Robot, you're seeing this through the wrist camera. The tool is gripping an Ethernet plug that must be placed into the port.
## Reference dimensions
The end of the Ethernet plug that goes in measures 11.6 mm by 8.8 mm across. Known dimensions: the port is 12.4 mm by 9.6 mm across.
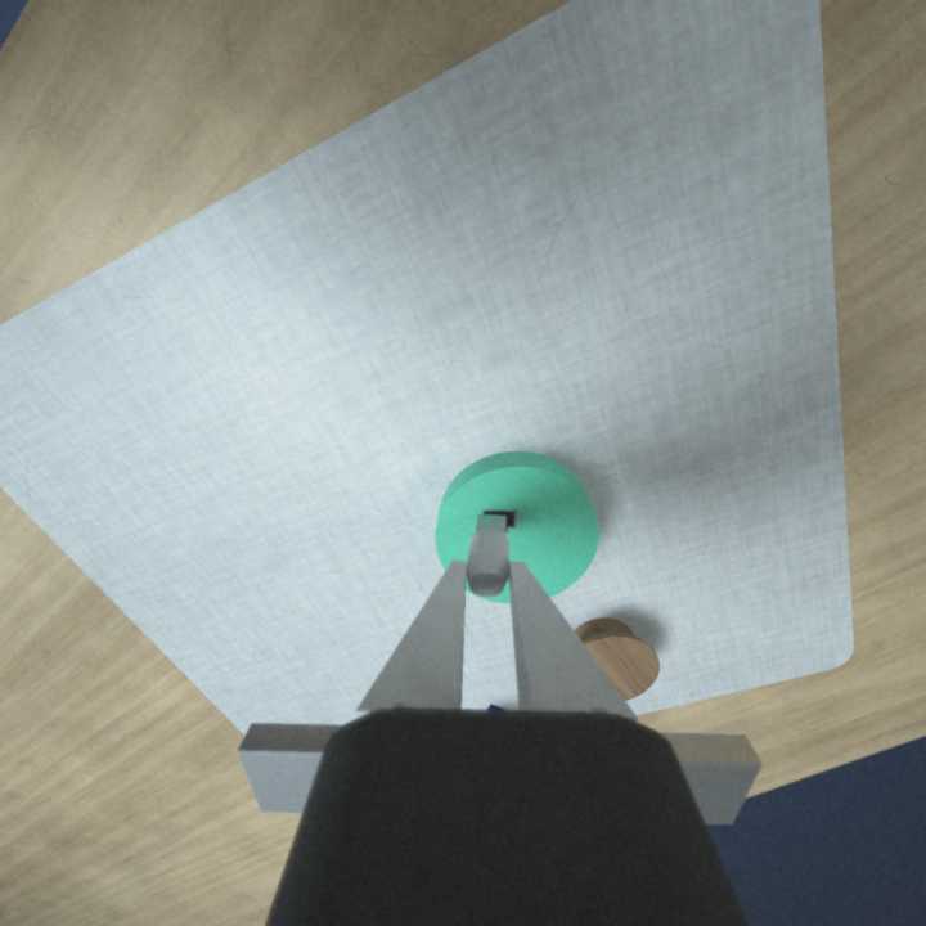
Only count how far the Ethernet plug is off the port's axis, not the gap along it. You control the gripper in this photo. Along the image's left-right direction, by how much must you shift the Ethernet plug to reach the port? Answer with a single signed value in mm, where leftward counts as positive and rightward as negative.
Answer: -3.4 mm
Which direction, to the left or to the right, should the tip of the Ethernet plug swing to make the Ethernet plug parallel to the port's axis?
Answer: left
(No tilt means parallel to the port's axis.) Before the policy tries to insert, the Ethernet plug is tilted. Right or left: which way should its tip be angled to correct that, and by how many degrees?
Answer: Left, 4 degrees
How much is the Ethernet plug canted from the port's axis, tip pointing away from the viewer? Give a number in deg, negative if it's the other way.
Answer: 1
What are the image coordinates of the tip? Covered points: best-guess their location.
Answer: (491, 521)
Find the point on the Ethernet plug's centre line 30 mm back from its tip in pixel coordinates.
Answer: (487, 567)
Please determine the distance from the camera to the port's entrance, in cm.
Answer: 16.8 cm
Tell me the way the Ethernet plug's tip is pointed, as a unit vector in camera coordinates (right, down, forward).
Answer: [0.10, -0.39, 0.91]
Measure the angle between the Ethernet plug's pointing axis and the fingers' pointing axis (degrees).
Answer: 5 degrees
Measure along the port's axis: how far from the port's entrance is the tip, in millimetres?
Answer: 1.6 mm
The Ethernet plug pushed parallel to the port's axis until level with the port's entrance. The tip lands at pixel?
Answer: (491, 519)
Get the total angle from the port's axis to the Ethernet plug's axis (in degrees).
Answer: 4 degrees
